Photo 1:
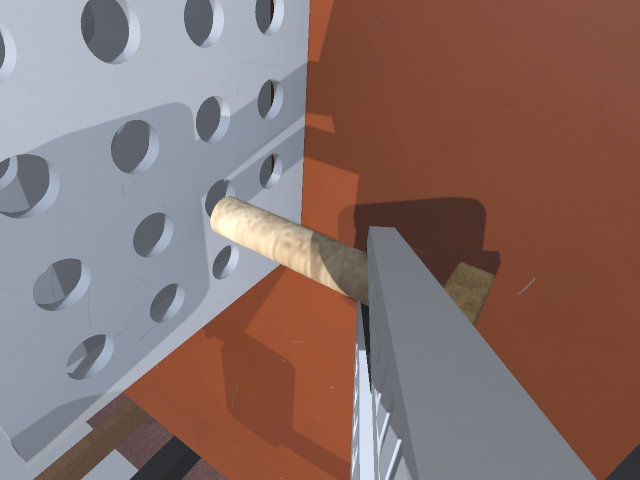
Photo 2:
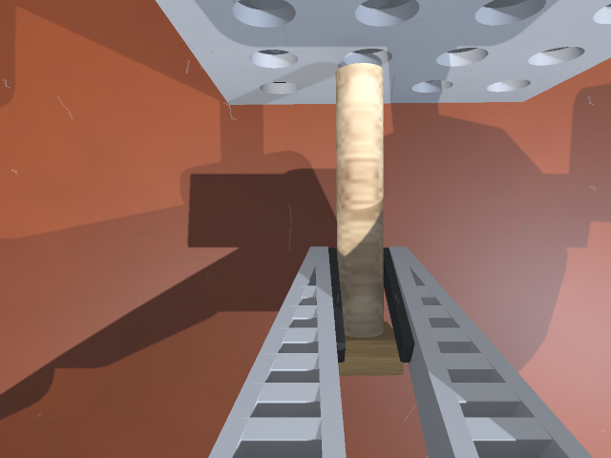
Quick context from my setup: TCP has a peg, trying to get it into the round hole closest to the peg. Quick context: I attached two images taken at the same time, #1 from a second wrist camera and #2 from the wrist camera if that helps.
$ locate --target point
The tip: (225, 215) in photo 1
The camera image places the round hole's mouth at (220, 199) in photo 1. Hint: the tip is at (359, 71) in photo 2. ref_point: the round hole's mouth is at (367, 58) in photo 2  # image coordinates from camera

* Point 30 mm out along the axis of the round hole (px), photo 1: (306, 236)
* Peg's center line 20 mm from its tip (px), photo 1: (281, 240)
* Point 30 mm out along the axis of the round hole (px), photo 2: (368, 180)
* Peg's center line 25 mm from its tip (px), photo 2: (359, 176)
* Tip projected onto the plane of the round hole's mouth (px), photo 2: (359, 54)
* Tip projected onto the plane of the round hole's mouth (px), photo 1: (214, 210)
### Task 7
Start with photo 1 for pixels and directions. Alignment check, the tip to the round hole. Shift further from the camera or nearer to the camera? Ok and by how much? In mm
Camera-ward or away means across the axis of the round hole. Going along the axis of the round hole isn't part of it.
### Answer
0.4 mm further
